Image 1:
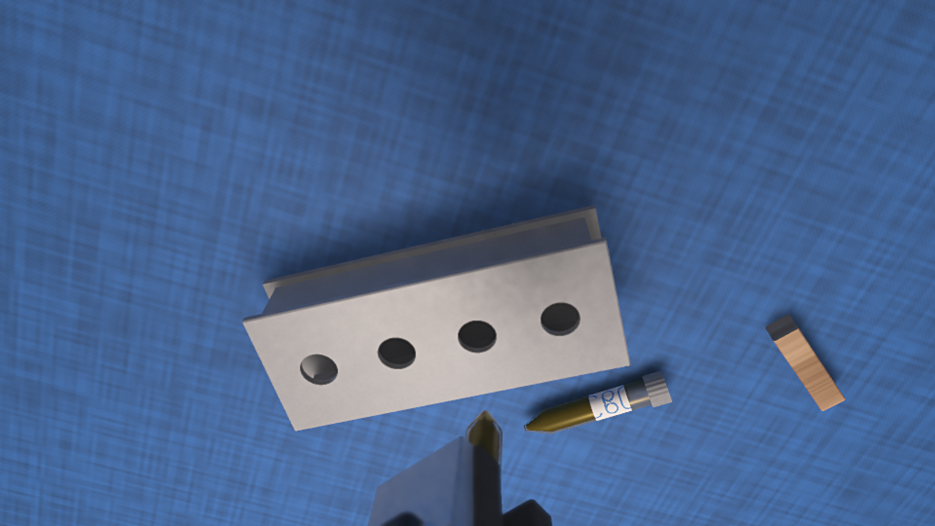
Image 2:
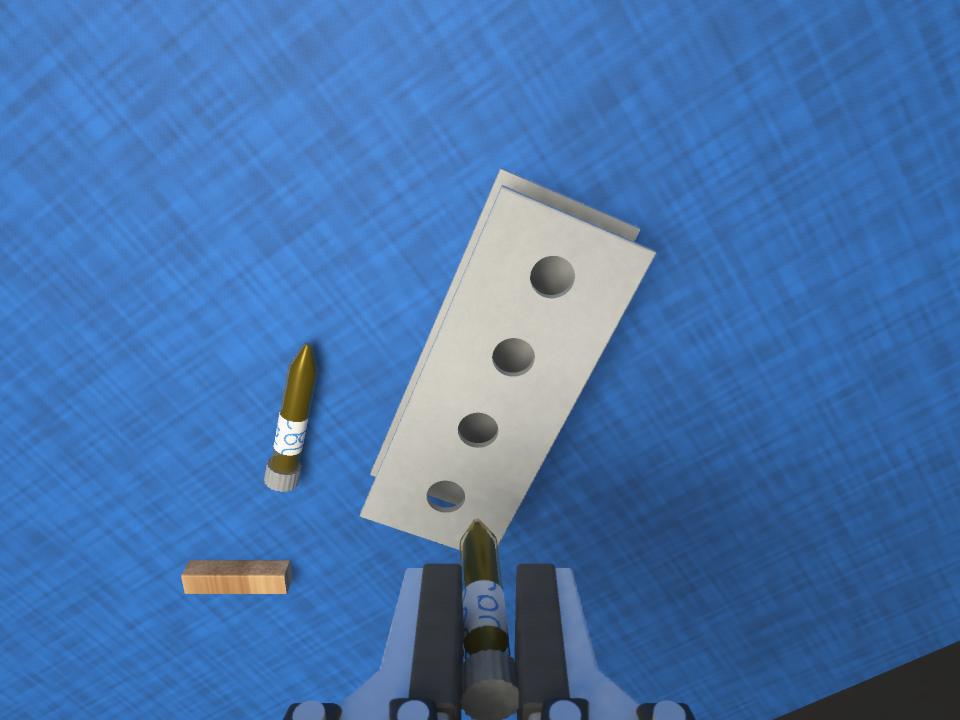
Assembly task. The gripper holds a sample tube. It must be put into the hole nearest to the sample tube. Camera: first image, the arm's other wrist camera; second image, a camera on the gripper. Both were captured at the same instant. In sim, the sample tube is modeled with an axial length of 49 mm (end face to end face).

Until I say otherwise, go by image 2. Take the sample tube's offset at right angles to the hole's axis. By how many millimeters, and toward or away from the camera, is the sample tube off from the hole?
3.1 mm away from the camera.

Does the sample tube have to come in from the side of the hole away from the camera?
Yes

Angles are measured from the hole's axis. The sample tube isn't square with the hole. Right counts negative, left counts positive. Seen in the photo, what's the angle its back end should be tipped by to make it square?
4°

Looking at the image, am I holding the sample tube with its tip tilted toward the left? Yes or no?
Yes

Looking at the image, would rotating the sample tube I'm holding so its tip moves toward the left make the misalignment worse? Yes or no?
Yes
